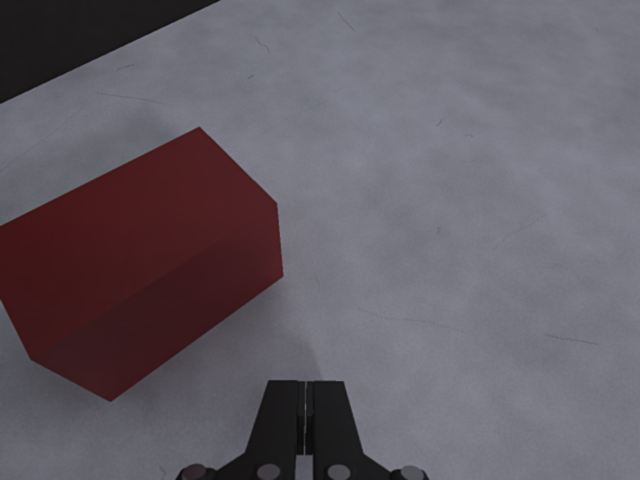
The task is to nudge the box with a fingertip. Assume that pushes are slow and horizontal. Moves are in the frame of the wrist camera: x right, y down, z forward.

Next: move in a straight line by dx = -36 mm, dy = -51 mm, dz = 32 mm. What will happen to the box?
It slides, and turns counterclockwise by about 20° (seen from above).

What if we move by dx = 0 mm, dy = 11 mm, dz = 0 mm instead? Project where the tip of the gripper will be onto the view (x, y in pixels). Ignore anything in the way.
(305, 434)

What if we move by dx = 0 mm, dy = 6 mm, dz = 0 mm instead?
(305, 417)

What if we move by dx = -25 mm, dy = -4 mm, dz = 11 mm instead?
(233, 373)
